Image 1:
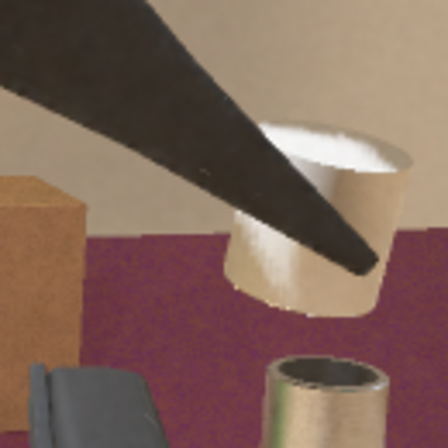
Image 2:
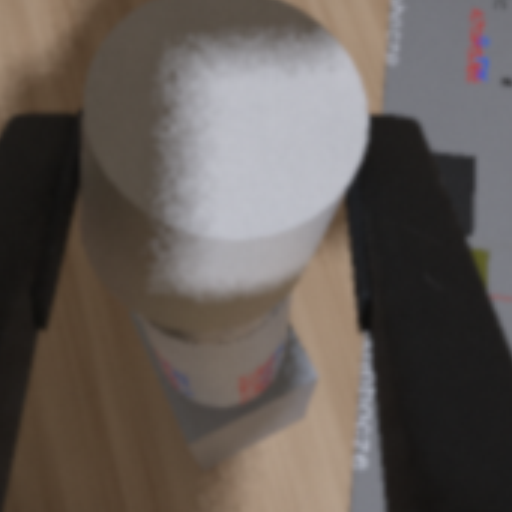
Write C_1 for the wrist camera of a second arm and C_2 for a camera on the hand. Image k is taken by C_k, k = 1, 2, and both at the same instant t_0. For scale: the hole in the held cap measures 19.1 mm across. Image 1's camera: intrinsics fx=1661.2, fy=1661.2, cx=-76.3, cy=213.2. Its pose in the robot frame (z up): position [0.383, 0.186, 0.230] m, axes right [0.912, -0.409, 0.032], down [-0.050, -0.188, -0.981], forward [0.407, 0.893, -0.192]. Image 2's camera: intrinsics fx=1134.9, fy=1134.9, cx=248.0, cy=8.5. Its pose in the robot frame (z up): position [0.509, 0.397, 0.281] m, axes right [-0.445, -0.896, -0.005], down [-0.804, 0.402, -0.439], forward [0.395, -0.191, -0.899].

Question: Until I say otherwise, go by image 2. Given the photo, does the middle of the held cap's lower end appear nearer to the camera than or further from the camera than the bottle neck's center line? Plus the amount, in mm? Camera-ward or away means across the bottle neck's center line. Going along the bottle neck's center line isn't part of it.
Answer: Nearer, 5.6 mm
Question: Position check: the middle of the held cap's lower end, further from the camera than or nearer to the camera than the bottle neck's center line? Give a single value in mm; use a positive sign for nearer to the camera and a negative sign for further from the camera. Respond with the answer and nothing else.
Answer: +5.6
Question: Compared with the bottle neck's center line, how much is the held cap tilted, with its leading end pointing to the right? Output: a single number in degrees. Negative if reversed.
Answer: -9
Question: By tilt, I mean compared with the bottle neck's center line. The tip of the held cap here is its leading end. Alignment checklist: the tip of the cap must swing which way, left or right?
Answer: right
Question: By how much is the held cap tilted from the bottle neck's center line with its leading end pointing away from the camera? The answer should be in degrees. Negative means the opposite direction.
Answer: -6
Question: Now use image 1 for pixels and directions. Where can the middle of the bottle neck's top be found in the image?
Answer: [327, 371]
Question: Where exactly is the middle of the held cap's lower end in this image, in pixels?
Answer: [298, 286]
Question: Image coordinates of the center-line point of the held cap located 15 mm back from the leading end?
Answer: [321, 195]
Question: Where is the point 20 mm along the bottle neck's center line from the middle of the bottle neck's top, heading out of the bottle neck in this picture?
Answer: [338, 246]
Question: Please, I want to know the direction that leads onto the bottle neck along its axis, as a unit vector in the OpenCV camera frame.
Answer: [-0.03, 0.98, 0.19]
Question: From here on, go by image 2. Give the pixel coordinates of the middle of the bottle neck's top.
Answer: [200, 199]
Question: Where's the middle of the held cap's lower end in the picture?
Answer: [198, 215]
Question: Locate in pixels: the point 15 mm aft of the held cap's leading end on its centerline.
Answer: [216, 147]
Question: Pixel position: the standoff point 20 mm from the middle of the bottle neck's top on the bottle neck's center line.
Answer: [192, 139]
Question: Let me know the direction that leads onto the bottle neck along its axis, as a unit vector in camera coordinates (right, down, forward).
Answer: [0.01, 0.44, 0.90]
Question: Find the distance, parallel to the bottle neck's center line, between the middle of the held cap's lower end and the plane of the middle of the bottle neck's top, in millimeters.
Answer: 13.6 mm
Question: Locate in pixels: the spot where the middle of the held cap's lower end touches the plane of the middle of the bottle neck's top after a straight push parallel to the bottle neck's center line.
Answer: [204, 249]
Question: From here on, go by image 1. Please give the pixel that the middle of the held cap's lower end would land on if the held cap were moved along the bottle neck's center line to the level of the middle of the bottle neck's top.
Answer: [292, 371]
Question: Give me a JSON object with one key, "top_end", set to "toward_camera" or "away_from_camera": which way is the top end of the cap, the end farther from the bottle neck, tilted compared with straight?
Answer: {"top_end": "toward_camera"}
